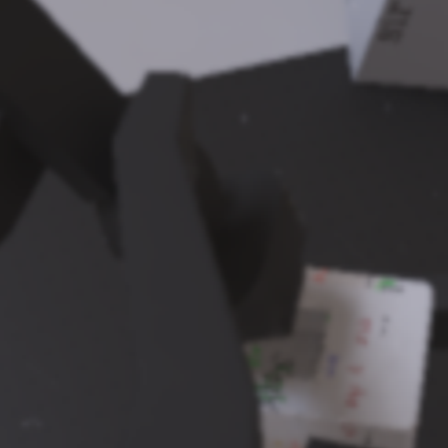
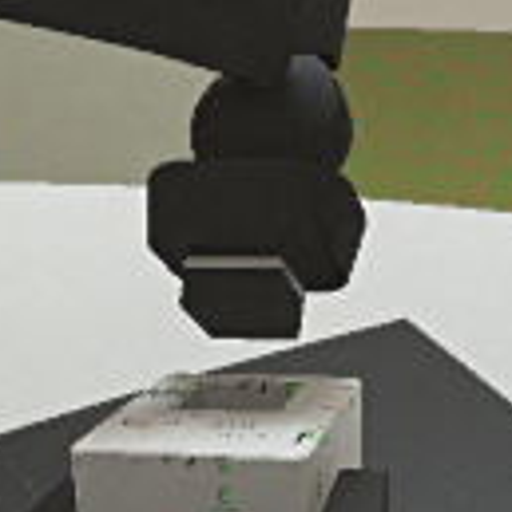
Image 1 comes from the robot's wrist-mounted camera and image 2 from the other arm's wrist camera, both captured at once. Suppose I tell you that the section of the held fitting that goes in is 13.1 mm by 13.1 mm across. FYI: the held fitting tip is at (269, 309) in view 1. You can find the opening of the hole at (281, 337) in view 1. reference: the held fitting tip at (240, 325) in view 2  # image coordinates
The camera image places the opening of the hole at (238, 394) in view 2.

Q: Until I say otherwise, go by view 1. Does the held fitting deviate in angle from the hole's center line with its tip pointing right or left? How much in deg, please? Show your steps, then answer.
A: Tip at (269, 309)
50 mm back along its center line: (77, 119)
If it were straight, that would be at (249, 109)
The difference has a component of 179.2 px left
At about 7.35 px/mm, that's 179.2 / 7.35 = 24.4 mm
Its rear end leans asin(24.4 / 50) = 29° that way, so its tip points right
=> 29° right
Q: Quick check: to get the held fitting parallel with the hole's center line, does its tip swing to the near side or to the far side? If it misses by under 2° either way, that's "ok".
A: Far side
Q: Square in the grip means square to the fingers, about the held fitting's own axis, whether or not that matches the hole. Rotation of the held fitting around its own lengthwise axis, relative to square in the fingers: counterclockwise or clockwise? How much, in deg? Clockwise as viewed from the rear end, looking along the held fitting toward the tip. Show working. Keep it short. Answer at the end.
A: Across its tip, its midline runs from (260, 341) to (277, 278)
Square in the fingers, that would run from (264, 340) to (273, 279)
So it's rolled about 7° clockwise
=> 7° clockwise
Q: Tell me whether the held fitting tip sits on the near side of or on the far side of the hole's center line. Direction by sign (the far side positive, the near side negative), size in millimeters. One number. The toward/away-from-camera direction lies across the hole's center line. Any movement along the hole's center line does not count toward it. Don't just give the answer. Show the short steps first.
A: View 1: tip at (269, 309), hole at (281, 337)
View 2: tip at (240, 325), hole at (238, 394)
Let g be the gap along the axis, d the offset away from view 1's camera, and s the offset to the right in view 1
s ≈ -1.7 mm
In view 1 it looks 4.9 mm out along the axis: 0.49 g + 0.87 d + 0.01 s = 4.9
In view 2 it looks 9.3 mm out along the axis: 0.97 g - 0.01 d - 0.26 s = 9.3
Solving: g = 9.1 mm, d = 0.5 mm
=> 0.5
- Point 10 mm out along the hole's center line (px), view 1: (279, 308)
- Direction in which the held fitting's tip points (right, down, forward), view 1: [0.51, 0.58, 0.64]
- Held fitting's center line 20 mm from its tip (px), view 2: (261, 191)
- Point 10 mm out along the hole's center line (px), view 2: (235, 322)
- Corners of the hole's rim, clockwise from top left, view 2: (171, 407), (204, 380), (300, 383), (275, 410)
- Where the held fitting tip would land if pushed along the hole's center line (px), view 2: (242, 391)
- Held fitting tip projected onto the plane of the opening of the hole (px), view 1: (271, 336)
